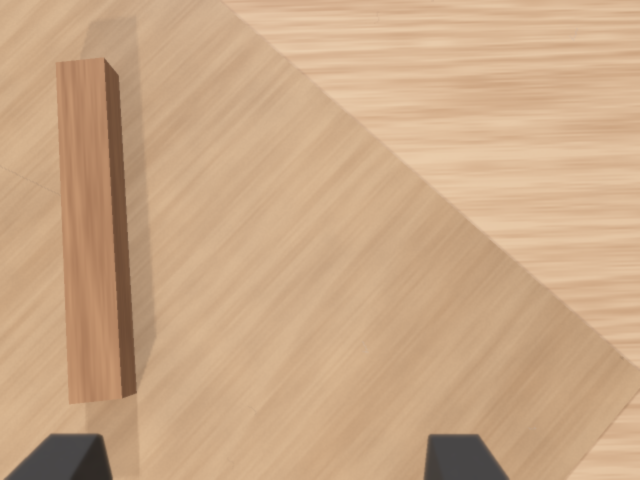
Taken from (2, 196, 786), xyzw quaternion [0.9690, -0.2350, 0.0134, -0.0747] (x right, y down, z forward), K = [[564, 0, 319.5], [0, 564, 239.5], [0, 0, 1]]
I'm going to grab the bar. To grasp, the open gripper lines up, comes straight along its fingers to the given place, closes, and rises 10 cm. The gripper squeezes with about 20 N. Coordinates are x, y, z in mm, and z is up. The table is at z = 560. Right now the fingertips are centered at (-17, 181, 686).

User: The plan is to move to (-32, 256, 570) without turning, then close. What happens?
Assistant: A finger hits the bar on the way in.
